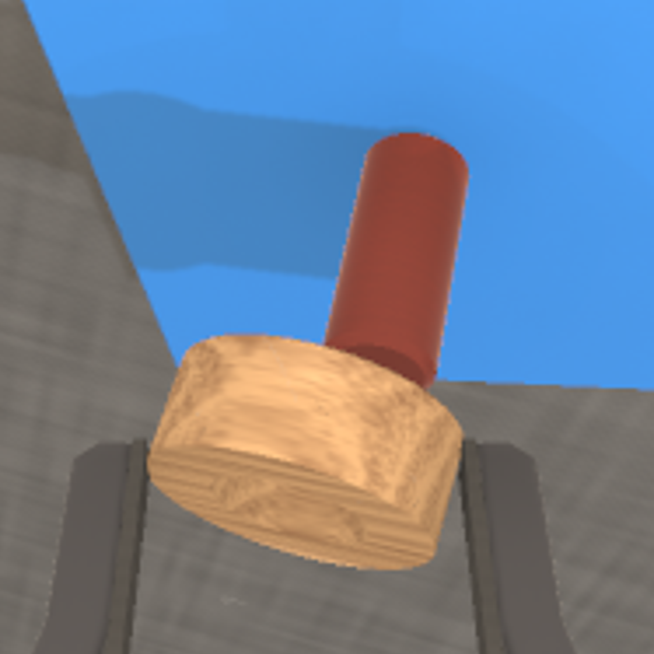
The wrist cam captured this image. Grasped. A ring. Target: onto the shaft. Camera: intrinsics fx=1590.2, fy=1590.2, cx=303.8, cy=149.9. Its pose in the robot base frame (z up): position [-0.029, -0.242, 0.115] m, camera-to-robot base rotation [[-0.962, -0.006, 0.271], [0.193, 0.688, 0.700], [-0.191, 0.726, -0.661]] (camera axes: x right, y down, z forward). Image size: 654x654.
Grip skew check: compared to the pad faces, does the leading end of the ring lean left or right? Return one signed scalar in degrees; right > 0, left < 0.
16

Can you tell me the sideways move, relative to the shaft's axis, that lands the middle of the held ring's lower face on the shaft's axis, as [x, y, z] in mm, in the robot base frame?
[-3.6, 1.8, 0.0]

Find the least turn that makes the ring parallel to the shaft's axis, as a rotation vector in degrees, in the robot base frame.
[11, -8, 0]

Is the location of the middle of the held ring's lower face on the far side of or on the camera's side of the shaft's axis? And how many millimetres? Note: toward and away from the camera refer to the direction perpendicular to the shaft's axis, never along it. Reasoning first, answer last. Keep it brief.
Leading end at (321, 401), shaft at (376, 374)
Gap along the axis ≈ 4.2 mm
Pushed straight on, it lands at (331, 359)
Its miss has a component of 4.6 px towards the camera
Scale that way ≈ 6.8 px/mm
Offset = 4.6 / 6.8 = 0.7 mm
Final answer: 0.7 mm to the camera's side

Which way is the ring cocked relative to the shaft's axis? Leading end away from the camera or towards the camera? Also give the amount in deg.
12° towards

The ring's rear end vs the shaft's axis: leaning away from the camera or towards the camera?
away

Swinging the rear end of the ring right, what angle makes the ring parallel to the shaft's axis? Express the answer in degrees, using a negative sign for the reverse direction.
4

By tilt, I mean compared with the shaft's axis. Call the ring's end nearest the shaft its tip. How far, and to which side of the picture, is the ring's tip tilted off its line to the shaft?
4° to the right

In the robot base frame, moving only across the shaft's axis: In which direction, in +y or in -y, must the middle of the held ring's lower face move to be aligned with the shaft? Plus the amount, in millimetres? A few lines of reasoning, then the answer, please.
Move right ≈ 4.0 mm, along [-0.96, 0.29, 0.00]
Move away from the camera ≈ 0.7 mm, along [0.29, 0.96, 0.00]
y: 4.0 × 0.29 + 0.7 × 0.96 = 1.8 mm
Final answer: 1.8 mm +y

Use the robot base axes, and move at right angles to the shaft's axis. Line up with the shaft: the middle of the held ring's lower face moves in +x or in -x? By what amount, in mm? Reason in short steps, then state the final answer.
Move right ≈ 4.0 mm, along [-0.96, 0.29, 0.00]
Move away from the camera ≈ 0.7 mm, along [0.29, 0.96, 0.00]
x: 4.0 × -0.96 + 0.7 × 0.29 = -3.6 mm
Final answer: 3.6 mm -x
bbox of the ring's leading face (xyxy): [184, 331, 464, 462]
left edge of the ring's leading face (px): (183, 360)
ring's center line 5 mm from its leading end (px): (304, 457)
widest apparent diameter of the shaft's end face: 98 px
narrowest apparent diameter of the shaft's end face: 55 px
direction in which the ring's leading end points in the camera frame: [0.28, -0.83, 0.48]
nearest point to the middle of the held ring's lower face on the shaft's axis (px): (368, 415)
